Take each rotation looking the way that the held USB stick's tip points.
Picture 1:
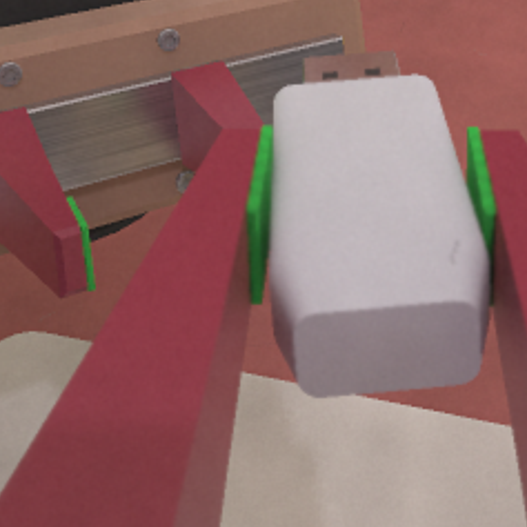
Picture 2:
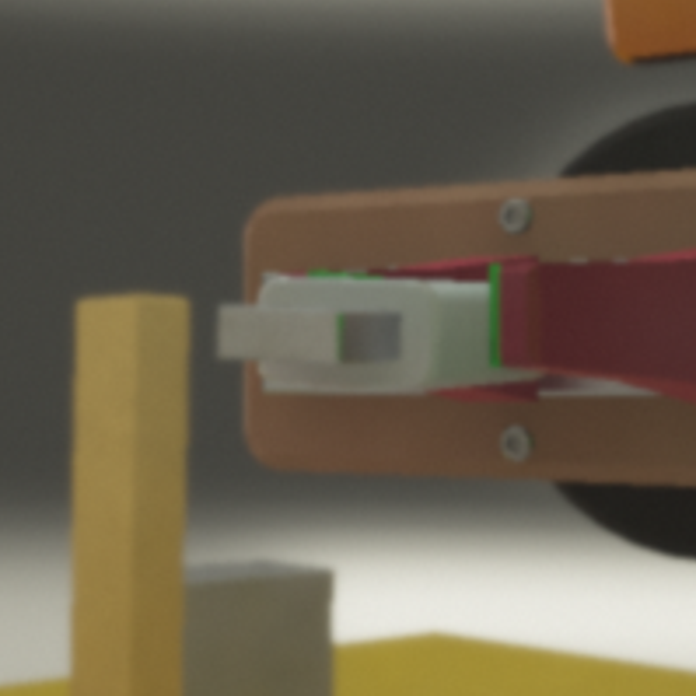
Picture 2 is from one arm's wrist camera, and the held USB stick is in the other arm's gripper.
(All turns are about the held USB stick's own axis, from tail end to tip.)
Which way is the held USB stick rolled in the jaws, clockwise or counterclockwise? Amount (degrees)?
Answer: 3 deg counterclockwise
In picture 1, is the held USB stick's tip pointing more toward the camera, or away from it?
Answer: away
